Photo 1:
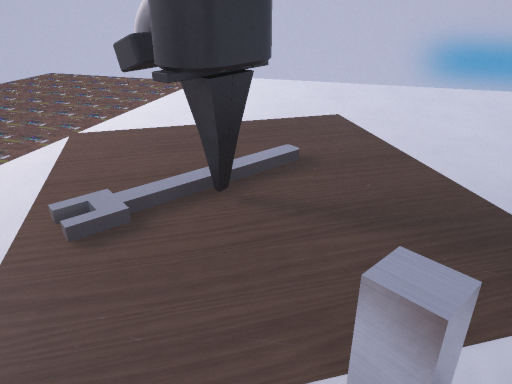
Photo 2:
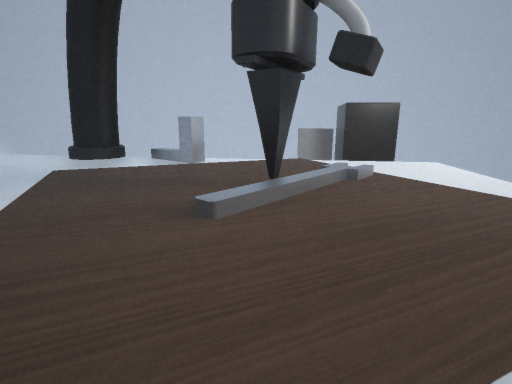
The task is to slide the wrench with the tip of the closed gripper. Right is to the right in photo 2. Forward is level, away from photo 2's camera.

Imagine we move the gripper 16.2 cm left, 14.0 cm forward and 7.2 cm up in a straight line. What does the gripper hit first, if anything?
Nothing
